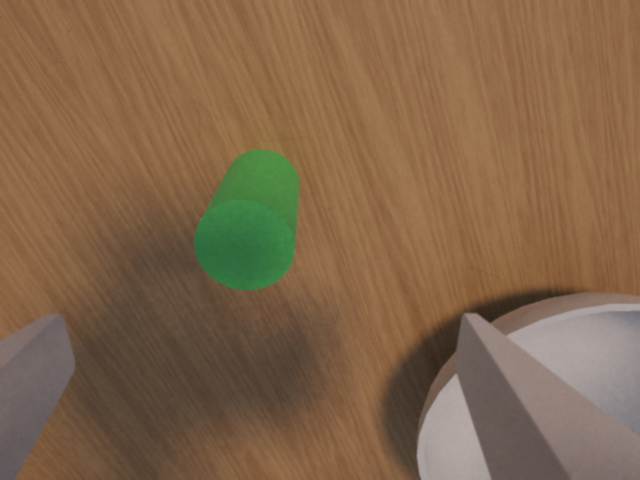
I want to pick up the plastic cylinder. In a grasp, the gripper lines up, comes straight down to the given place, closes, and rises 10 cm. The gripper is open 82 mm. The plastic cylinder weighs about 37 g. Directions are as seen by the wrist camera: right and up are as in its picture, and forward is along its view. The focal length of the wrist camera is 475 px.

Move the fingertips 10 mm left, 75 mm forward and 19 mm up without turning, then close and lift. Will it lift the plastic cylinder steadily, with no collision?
Yes

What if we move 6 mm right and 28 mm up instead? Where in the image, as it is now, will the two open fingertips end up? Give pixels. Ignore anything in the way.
(99, 205) and (487, 206)

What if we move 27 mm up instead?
(69, 213) and (458, 213)

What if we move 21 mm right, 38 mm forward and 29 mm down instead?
(212, 412) and (493, 410)

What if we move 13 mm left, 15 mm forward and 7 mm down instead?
(47, 357) and (386, 356)
